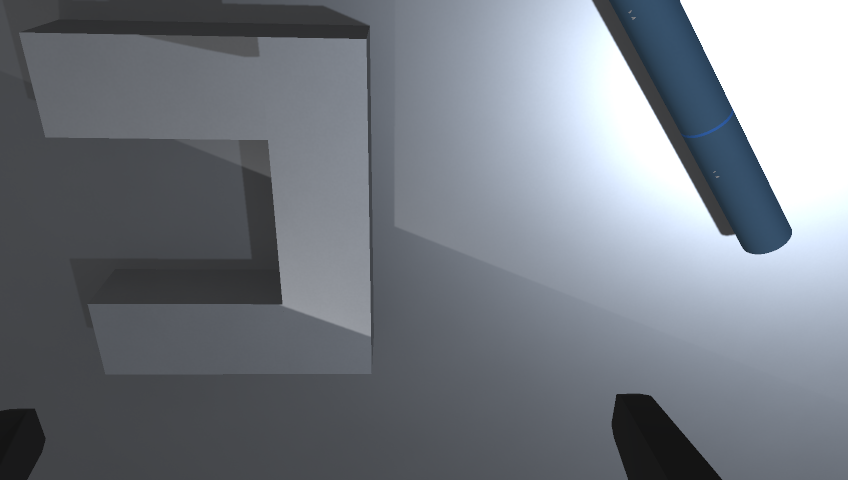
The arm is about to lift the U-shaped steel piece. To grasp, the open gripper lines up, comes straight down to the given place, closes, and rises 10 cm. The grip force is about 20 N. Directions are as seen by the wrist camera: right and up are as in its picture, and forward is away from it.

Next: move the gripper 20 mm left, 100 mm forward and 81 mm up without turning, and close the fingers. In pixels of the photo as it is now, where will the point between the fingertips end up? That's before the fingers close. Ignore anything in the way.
(312, 38)

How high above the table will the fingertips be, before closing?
6 mm

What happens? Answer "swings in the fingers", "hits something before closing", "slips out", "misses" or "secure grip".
hits something before closing
